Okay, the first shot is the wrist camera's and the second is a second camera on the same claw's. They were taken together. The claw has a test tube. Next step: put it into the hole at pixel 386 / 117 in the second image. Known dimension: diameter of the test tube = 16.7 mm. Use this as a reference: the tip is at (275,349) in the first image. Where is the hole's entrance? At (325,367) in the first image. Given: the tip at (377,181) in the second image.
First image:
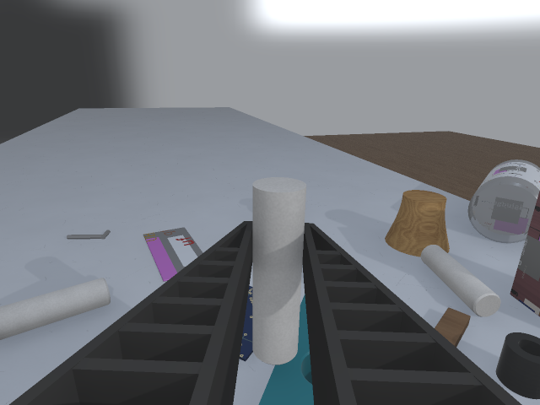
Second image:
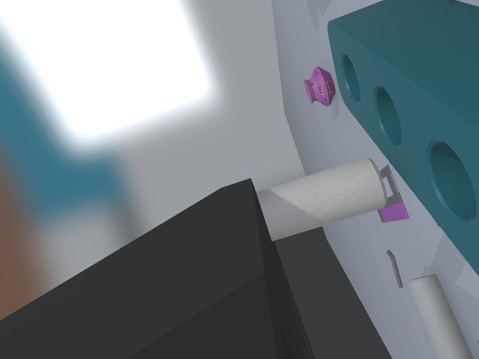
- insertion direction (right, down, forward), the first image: [-0.02, 0.94, 0.33]
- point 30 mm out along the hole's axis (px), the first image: (331,299)
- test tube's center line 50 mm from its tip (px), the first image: (278,225)
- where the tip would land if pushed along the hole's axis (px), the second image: (398,174)
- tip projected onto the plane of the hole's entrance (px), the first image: (274,363)
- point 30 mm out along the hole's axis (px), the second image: (287,150)
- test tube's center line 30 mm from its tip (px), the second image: (285,210)
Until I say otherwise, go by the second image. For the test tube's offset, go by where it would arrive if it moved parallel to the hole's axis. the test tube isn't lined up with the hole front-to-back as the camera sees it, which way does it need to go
forward, toward the camera
